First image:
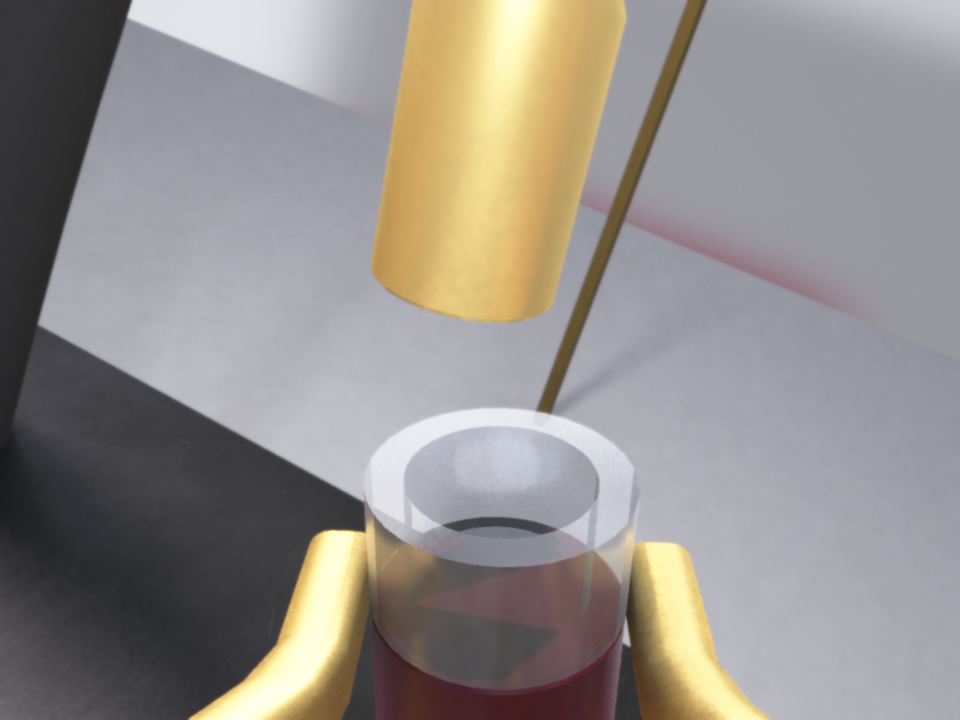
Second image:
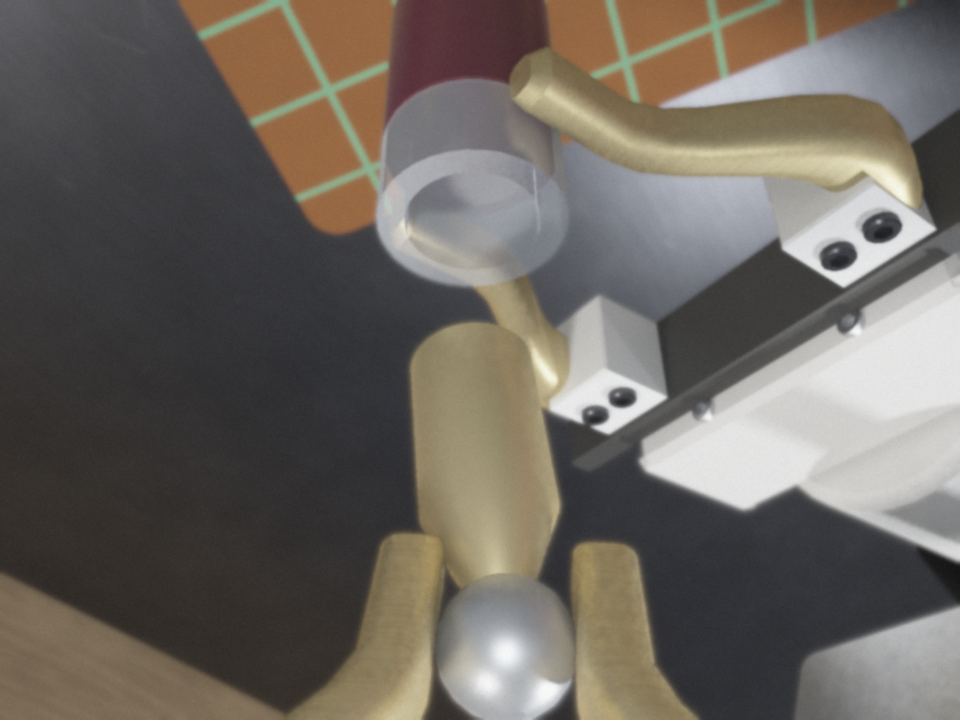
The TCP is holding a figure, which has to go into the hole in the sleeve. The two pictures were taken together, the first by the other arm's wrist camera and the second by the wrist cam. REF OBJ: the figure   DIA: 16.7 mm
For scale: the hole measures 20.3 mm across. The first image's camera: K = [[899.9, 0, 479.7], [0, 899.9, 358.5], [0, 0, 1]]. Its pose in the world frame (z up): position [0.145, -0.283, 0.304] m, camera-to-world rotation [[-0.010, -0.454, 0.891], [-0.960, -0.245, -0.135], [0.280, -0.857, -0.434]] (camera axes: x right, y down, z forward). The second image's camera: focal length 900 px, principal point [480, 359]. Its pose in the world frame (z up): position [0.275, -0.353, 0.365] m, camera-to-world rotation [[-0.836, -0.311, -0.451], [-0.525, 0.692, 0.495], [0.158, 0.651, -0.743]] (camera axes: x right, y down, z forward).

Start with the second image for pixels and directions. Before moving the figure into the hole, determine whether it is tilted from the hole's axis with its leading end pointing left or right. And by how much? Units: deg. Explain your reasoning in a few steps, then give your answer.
Leading end at [471, 365]
30 mm back along its center line: [494, 549]
If it were straight, that would be at [473, 571]
The difference has a component of 21.1 px right
At about 8.61 px/mm, that's 21.1 / 8.61 = 2.5 mm
Its back end leans asin(2.5 / 30) = 5° that way, so its leading end points left
Final answer: 5° left
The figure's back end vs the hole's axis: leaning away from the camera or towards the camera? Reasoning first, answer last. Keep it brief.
If it were straight, the figure would be seen about 55° from end-on
It's seen about 45° from end-on
Its back end leans 55 - 45 = 10° towards the camera, so its leading end points away from the camera
Final answer: towards
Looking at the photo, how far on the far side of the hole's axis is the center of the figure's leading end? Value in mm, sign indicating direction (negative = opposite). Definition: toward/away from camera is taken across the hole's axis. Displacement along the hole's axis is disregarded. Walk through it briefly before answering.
The second image: leading end at [471, 365], hole at [472, 223]
The first image: leading end at [461, 285], hole at [501, 476]
Let g be the gap along the axis, d the offset away from the second image's camera, and s the offset to the right in the second image
s ≈ -0.5 mm
In the second image it looks 19.3 mm out along the axis: 0.72 g + 0.7 d = 19.3
In the first image it looks 17.0 mm out along the axis: 0.82 g - 0.33 d - 0.46 s = 17.0
Solving: g = 22.3 mm, d = 4.6 mm
Final answer: +4.6
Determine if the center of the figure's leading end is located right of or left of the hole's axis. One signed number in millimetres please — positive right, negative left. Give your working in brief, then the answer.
Leading end at [471, 365], hole at [472, 223]
Gap along the axis ≈ 22.3 mm
Pushed straight in, it lands at [470, 245]
Its miss has a component of 3.1 px left
Scale that way ≈ 6.66 px/mm
Offset = 3.1 / 6.66 = 0.5 mm
Final answer: -0.5
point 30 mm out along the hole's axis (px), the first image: [510, 195]
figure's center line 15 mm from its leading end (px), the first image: [496, 119]
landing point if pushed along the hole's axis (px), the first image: [460, 489]
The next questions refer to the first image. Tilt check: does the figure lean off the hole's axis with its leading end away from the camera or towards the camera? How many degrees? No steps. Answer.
2° towards
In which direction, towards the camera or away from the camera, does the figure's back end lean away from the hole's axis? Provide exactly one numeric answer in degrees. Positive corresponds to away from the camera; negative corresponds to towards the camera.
+2
